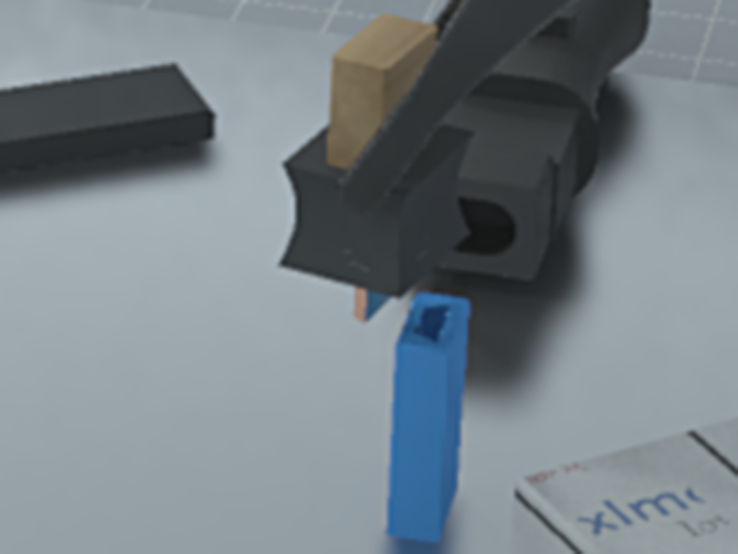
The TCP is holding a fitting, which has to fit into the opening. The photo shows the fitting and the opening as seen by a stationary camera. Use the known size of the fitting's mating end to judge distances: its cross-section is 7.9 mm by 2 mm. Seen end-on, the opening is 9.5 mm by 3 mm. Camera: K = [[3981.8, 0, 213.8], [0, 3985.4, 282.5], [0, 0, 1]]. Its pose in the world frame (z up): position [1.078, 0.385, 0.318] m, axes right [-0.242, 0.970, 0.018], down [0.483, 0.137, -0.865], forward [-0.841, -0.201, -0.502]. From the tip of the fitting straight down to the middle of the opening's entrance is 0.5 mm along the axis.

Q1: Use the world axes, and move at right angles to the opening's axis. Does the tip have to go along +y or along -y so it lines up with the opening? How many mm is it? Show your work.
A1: Move right ≈ 7.6 mm, along [-0.18, 0.98, 0.00]
Move to the far side ≈ -1.1 mm, along [-0.98, -0.18, 0.00]
y: 7.6 × 0.98 + -1.1 × -0.18 = 7.6 mm
Answer: +y, 7.6 mm
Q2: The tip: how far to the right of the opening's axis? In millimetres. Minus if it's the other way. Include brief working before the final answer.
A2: Tip at (371, 309), opening at (432, 320)
Gap along the axis ≈ 0.5 mm
Pushed straight in, it lands at (371, 313)
Its miss has a component of 61.6 px left
Scale that way ≈ 8.07 px/mm
Offset = 61.6 / 8.07 = 7.6 mm
Answer: -7.6
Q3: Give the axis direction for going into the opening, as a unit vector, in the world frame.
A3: [0.00, 0.00, -1.00]
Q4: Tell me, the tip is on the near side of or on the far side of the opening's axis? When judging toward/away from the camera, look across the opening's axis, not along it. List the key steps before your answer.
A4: Tip at (371, 309), opening at (432, 320)
Gap along the axis ≈ 0.5 mm
Pushed straight in, it lands at (371, 313)
Its miss has a component of 4.7 px to the far side
Scale that way ≈ 4.1 px/mm
Offset = 4.7 / 4.1 = 1.1 mm
Answer: Far side
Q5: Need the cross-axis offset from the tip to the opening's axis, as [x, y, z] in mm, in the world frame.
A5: [-0.2, 7.7, 0.0]
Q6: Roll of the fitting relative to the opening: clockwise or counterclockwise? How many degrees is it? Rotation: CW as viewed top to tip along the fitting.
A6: Clockwise, 14°
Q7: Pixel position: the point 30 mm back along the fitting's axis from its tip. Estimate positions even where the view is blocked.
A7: (382, 91)
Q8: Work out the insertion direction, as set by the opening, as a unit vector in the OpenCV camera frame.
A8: [-0.02, 0.86, 0.50]
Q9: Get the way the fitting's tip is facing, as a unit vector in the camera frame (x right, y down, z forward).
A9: [-0.03, 0.88, 0.48]
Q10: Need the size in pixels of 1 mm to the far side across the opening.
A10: 4.1
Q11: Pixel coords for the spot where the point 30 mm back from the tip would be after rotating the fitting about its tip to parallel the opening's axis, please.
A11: (380, 94)
